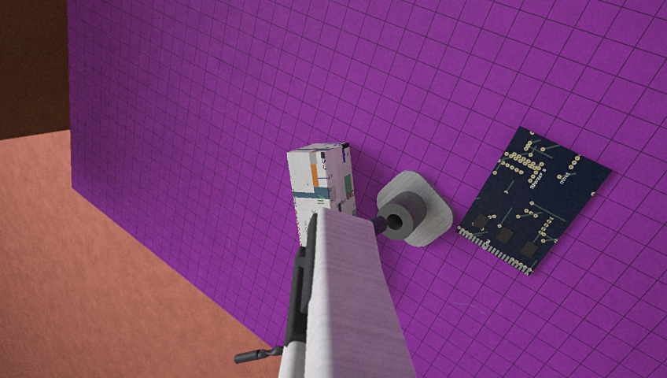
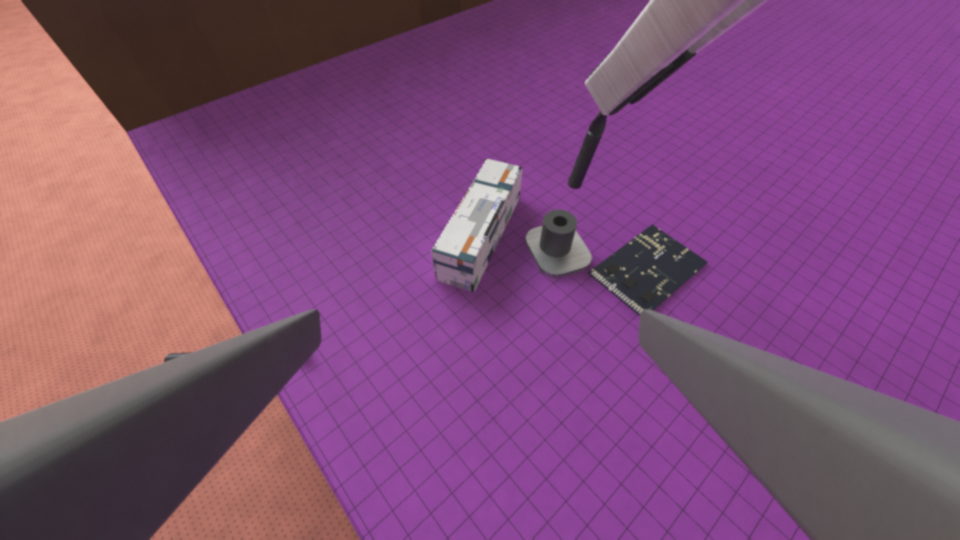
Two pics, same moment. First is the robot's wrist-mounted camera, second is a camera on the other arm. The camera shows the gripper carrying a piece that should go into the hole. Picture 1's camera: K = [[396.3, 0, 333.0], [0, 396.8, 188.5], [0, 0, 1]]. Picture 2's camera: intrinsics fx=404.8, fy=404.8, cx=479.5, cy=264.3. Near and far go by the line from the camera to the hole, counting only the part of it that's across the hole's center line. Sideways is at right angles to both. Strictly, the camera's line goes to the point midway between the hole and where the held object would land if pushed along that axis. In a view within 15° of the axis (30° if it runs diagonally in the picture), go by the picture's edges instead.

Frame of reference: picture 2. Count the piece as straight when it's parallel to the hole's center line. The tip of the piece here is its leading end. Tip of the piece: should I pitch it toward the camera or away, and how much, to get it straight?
Away, 11°

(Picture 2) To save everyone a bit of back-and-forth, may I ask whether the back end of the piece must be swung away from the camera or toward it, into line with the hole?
Toward

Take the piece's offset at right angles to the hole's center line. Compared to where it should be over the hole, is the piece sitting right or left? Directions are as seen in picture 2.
right

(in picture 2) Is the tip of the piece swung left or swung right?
It's swung left.

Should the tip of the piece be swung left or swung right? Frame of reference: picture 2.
It should be swung right.

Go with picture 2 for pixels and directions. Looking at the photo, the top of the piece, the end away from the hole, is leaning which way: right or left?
right

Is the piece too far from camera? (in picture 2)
Yes
